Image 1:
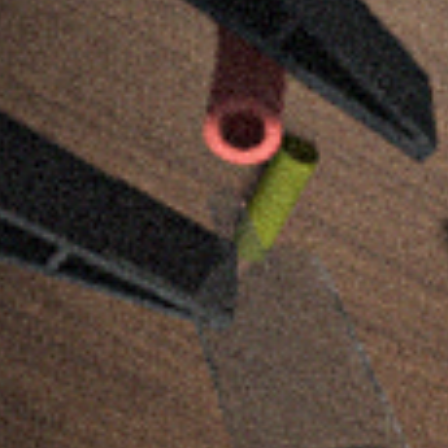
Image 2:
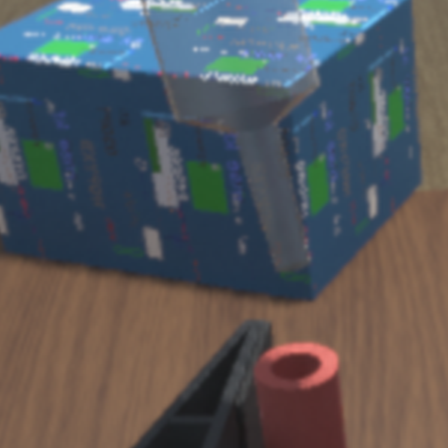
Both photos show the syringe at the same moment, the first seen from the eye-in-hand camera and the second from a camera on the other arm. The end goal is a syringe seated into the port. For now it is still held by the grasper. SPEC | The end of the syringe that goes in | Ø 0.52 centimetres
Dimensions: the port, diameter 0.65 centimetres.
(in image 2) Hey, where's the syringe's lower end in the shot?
[294, 266]
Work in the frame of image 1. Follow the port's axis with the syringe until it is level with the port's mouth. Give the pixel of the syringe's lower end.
[233, 135]
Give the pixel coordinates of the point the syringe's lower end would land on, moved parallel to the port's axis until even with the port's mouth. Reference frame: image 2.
[306, 367]
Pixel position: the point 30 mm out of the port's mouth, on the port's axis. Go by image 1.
[222, 277]
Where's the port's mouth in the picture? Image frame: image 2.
[296, 365]
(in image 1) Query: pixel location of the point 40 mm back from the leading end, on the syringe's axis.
[311, 426]
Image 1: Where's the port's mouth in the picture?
[242, 131]
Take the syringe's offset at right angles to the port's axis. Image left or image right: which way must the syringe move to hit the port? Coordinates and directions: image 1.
Image right
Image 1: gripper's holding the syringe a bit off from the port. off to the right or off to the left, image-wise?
to the left
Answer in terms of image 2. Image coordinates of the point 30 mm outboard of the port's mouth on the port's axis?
[268, 142]
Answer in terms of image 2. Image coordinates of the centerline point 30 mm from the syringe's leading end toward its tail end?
[223, 13]
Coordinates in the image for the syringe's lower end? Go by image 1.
[224, 200]
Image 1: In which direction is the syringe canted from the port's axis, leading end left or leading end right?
left
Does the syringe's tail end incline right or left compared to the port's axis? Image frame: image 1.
right
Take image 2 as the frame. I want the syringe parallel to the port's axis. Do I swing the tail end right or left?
right
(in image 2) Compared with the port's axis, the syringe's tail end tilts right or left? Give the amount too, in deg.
left, 8.5°
